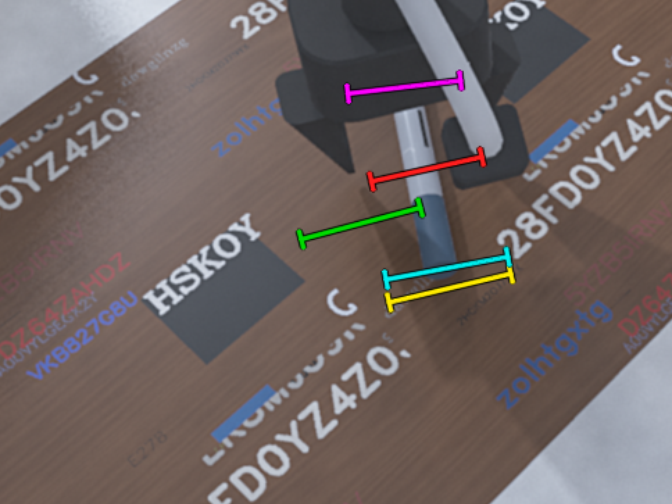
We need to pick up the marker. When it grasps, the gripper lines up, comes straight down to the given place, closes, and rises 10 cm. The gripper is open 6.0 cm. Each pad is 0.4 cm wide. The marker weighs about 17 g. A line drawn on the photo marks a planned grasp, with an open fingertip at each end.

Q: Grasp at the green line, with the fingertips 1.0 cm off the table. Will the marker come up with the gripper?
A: No.
